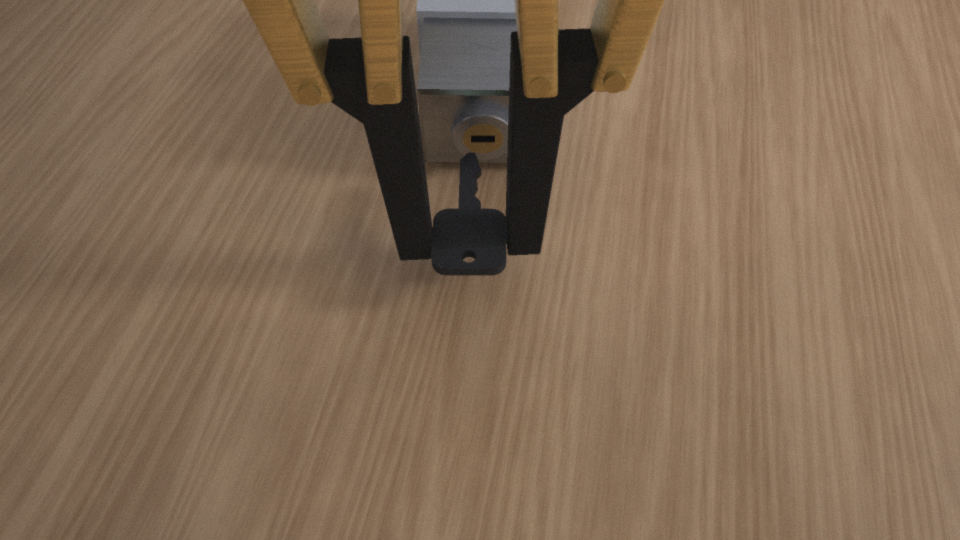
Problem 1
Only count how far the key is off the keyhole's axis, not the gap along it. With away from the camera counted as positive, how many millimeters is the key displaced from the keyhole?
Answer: 1.7 mm
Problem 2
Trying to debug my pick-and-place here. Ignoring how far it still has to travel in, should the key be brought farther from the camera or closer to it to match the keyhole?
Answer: Closer
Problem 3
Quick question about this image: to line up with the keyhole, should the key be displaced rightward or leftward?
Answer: It should be displaced rightward.
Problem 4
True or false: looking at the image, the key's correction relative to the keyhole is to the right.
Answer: True
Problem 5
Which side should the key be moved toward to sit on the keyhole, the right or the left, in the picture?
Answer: right
